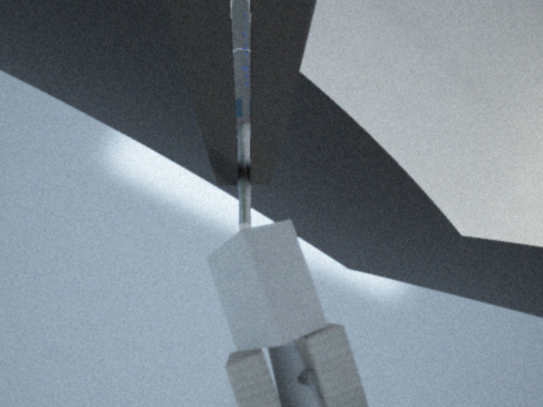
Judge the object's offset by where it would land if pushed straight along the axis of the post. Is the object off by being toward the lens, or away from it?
Toward the lens, 46.6 mm.
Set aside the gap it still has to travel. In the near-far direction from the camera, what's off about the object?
It's too near the camera.
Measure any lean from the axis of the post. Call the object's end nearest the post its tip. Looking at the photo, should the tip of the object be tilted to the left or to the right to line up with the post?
To the right.
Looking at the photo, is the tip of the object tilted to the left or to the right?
To the left.
